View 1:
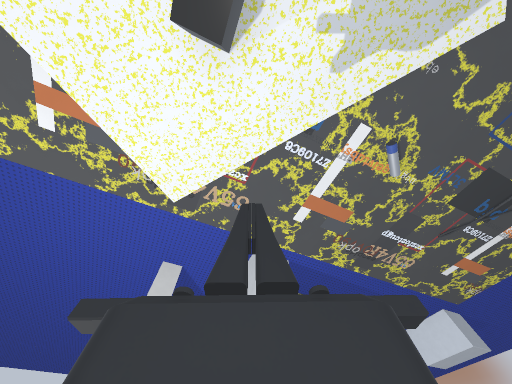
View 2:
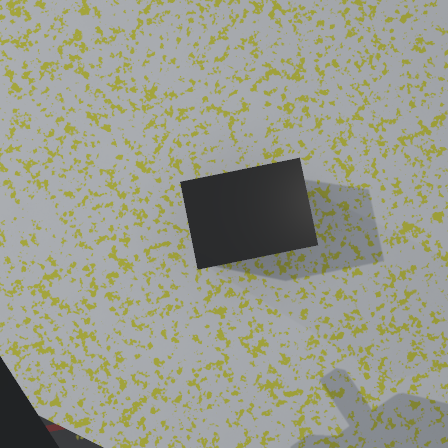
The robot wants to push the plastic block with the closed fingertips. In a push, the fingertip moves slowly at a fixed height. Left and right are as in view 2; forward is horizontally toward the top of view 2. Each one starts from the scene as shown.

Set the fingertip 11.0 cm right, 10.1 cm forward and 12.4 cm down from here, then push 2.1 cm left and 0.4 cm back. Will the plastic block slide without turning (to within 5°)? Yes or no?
No

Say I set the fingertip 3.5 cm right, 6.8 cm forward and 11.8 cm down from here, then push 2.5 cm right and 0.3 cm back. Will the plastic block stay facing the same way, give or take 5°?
No

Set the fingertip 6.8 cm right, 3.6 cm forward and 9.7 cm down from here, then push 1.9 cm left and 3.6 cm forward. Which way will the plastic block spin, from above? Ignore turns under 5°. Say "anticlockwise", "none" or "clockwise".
clockwise

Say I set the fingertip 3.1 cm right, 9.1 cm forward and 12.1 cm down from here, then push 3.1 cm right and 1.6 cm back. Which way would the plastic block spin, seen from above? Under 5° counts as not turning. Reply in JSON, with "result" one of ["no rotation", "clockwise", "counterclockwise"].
{"result": "counterclockwise"}

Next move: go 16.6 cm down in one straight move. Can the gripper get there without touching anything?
No

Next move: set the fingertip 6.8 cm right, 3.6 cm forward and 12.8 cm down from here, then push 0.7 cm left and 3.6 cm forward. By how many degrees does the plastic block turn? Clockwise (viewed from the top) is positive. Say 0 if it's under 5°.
40

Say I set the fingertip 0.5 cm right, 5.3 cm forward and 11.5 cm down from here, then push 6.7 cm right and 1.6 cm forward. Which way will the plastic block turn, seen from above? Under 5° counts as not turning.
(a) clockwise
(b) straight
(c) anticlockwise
c

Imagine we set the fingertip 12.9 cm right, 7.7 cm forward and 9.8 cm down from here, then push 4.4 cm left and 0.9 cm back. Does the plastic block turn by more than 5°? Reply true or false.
true

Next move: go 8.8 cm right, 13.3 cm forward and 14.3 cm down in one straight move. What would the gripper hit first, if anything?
The plastic block

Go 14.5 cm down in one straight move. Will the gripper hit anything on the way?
Yes.
